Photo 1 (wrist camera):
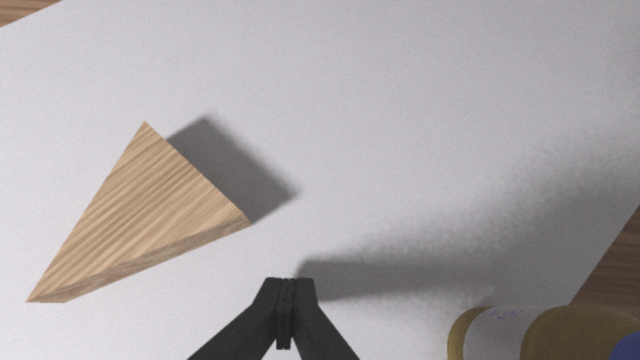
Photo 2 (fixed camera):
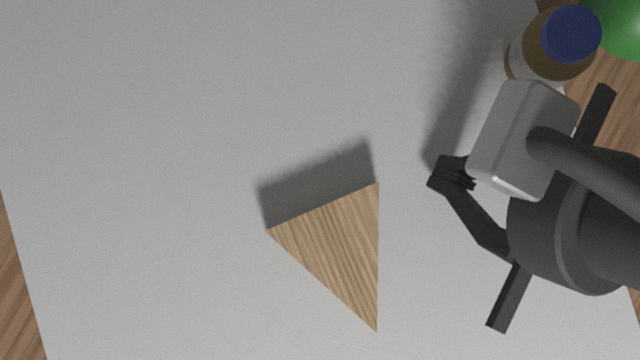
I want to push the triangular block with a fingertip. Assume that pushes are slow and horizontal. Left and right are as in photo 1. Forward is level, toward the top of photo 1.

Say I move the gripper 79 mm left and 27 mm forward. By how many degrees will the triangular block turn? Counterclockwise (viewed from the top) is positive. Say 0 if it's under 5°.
-25

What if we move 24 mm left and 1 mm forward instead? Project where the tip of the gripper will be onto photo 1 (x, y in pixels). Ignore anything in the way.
(231, 292)
